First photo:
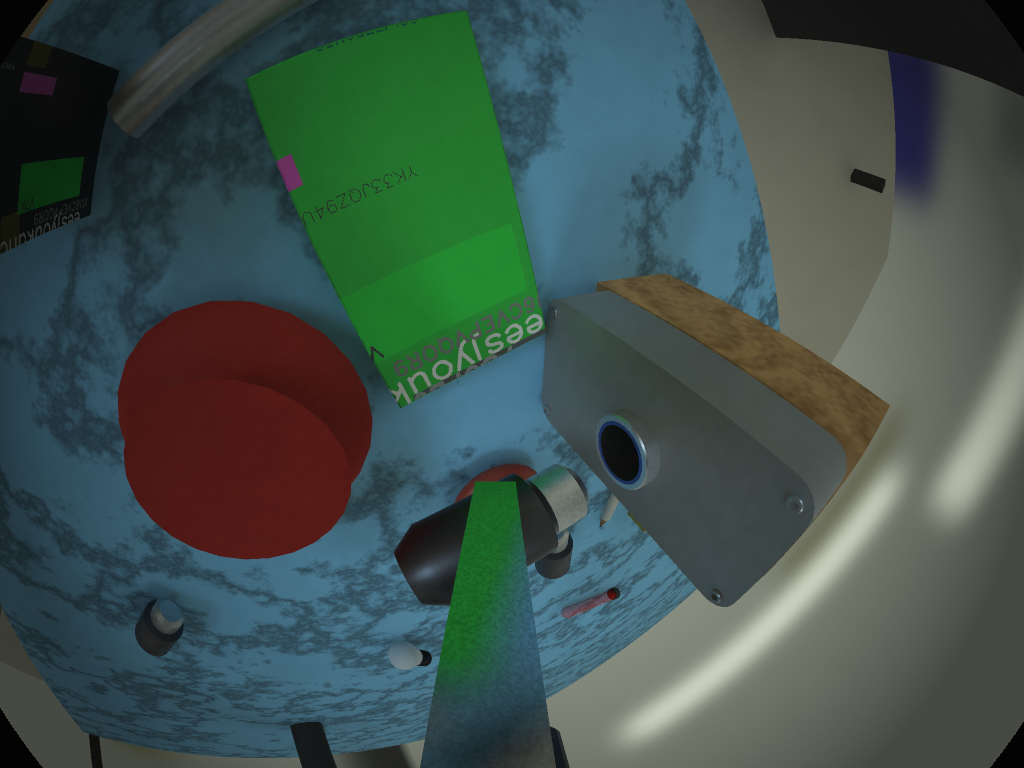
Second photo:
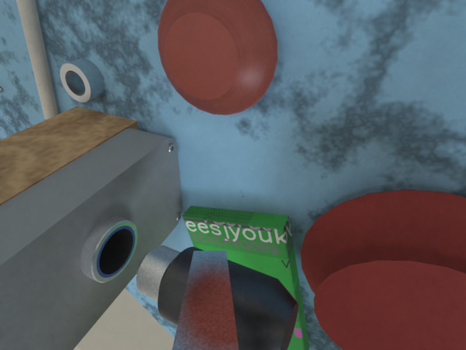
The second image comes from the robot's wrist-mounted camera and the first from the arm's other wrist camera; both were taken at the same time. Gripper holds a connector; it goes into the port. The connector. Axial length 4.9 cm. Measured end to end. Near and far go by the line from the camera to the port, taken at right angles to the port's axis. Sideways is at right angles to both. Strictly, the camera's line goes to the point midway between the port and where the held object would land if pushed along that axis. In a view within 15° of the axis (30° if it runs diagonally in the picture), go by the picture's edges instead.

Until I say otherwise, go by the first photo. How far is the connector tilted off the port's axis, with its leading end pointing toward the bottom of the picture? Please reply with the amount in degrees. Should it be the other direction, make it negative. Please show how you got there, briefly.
Leading end at (575, 486)
30 mm back along its center line: (478, 542)
If it were straight, that would be at (472, 529)
The difference has a component of 14.8 px toward the bottom of the picture
At about 4.01 px/mm, that's 14.8 / 4.01 = 3.7 mm
Its back end leans asin(3.7 / 30) = 7° that way, so its leading end points toward the top of the picture
So: -7
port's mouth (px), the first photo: (619, 453)
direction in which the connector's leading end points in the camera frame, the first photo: [0.84, -0.38, 0.37]
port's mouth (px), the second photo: (117, 251)
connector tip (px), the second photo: (149, 266)
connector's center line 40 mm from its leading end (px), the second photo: (257, 316)
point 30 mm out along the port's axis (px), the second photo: (187, 281)
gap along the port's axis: 16.5 mm
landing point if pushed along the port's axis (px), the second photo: (111, 250)
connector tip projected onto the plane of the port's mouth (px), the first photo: (621, 464)
